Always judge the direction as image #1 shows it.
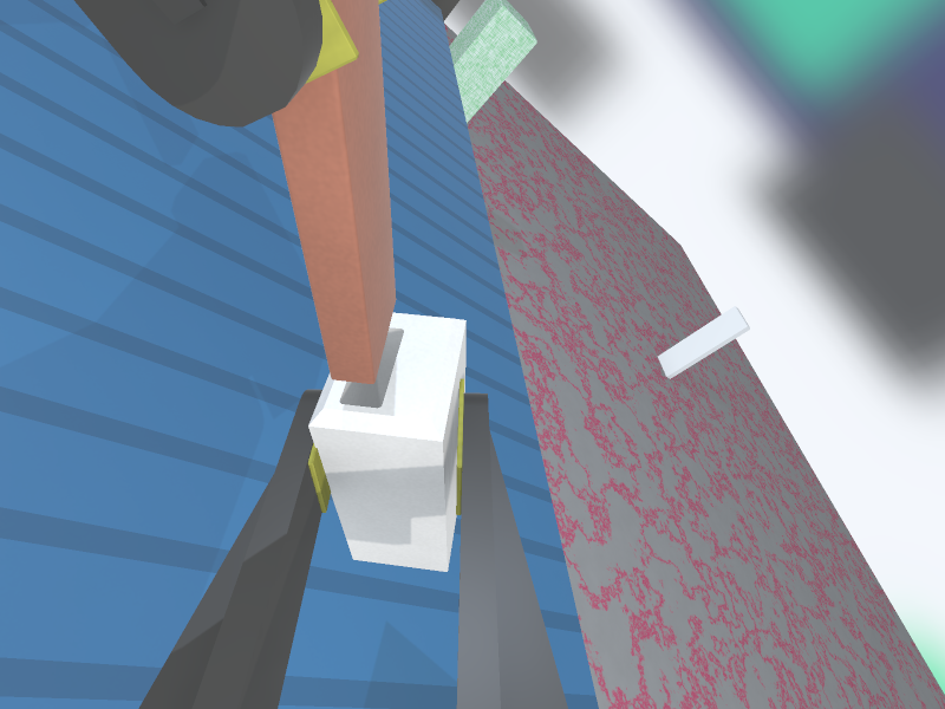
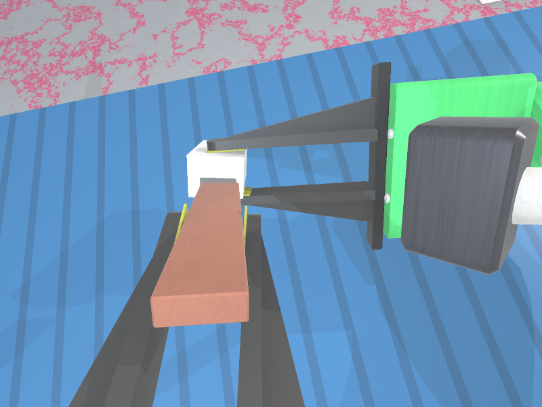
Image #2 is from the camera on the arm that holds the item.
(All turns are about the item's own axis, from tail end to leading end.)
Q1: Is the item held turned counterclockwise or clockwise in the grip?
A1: Counterclockwise
